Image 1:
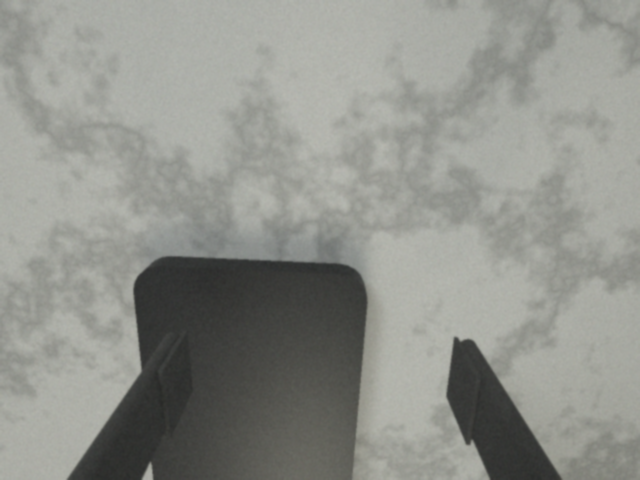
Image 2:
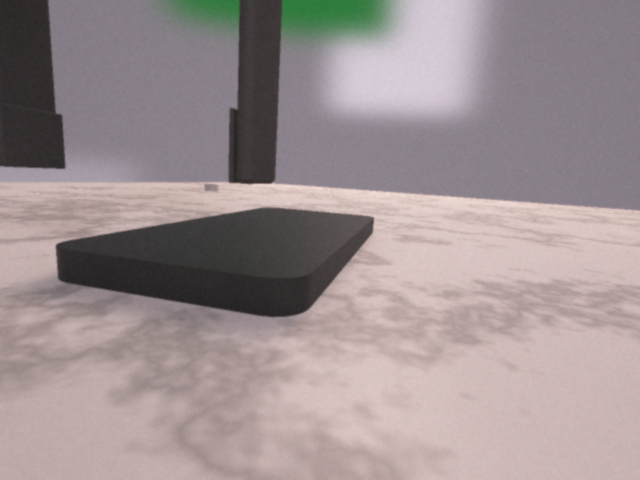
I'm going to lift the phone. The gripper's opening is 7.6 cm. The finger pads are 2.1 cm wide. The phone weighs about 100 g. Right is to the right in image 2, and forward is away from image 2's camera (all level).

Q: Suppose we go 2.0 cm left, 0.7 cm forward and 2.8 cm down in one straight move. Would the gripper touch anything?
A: Yes
